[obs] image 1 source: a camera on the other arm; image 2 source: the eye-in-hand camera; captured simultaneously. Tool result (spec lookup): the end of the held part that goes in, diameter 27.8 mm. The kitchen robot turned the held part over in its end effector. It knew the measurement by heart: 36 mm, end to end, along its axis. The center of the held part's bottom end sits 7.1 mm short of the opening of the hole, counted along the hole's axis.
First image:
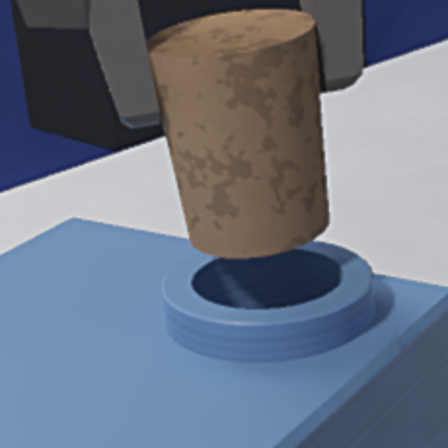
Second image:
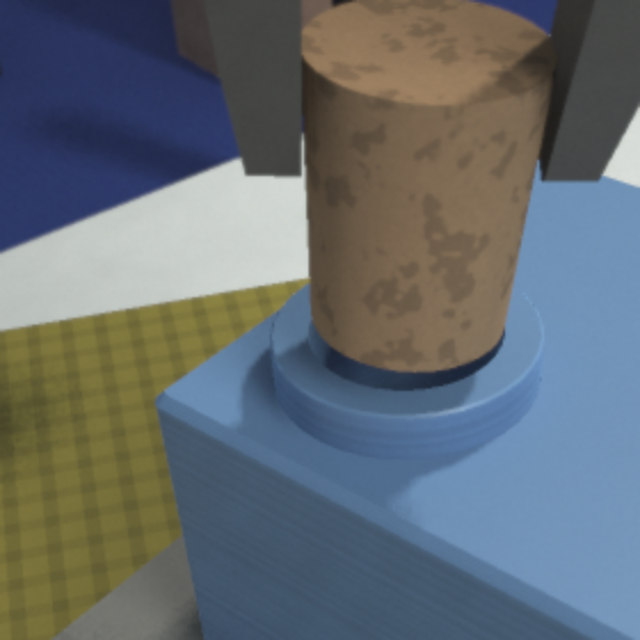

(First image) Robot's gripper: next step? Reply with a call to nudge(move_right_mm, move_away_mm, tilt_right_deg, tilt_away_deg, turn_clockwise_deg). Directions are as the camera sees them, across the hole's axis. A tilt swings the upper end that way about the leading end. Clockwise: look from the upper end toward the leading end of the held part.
nudge(0.8, -6.2, 5, 0, 0)
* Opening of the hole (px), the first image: [267, 277]
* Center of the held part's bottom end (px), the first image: [259, 228]
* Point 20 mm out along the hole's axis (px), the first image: [260, 172]
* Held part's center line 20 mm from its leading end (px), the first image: [243, 123]
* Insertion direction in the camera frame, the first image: [0.05, 0.86, 0.51]
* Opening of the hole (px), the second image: [406, 329]
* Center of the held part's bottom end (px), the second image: [408, 312]
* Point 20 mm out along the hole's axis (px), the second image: [403, 202]
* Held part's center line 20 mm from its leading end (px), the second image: [418, 175]
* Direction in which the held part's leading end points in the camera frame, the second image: [-0.04, 0.70, 0.72]
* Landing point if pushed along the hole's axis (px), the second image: [408, 355]
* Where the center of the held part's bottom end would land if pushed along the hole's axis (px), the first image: [262, 264]
